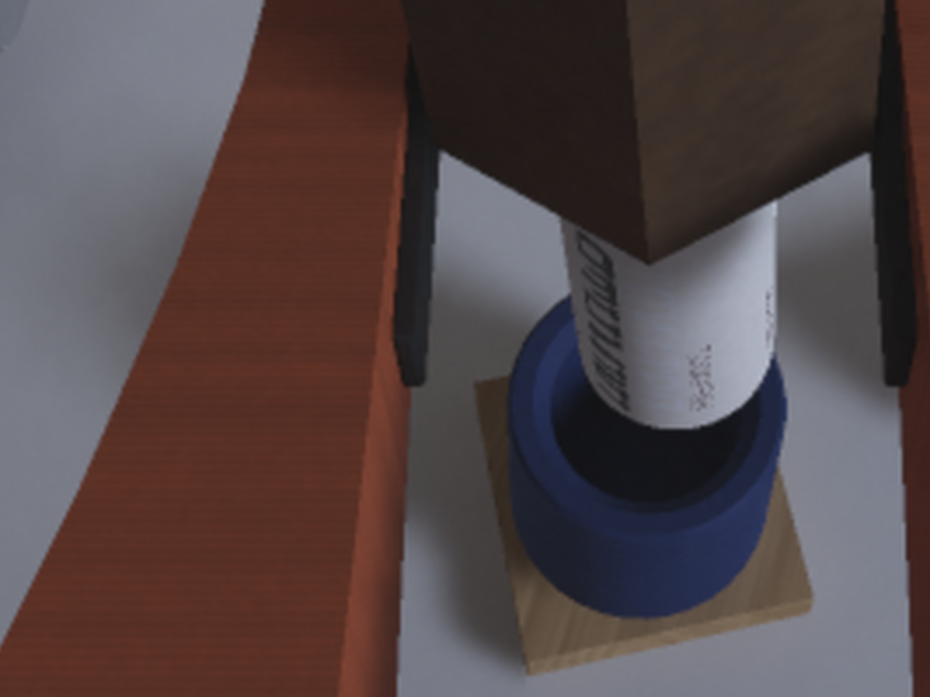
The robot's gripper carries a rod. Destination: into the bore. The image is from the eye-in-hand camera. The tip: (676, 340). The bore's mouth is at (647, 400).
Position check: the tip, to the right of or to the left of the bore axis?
Right
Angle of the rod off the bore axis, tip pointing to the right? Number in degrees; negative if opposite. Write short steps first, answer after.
Tip at (676, 340)
30 mm back along its center line: (661, 112)
If it were straight, that would be at (700, 113)
The difference has a component of 39.5 px to the left
At about 18.57 px/mm, that's 39.5 / 18.57 = 2.1 mm
Its upper end leans asin(2.1 / 30) = 4° that way, so its tip points to the right
Answer: 4
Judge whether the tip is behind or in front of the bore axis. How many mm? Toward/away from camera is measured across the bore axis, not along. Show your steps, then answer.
Tip at (676, 340), bore at (647, 400)
Gap along the axis ≈ 22.1 mm
Pushed straight in, it lands at (663, 465)
Its miss has a component of 62.9 px toward the viewer
Scale that way ≈ 13.39 px/mm
Offset = 62.9 / 13.39 = 4.7 mm
Answer: 4.7 mm in front
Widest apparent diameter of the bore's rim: 194 px
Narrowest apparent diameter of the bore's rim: 186 px
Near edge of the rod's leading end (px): (669, 420)
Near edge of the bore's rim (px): (637, 495)
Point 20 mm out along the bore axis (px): (657, 283)
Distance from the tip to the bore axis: 5.0 mm
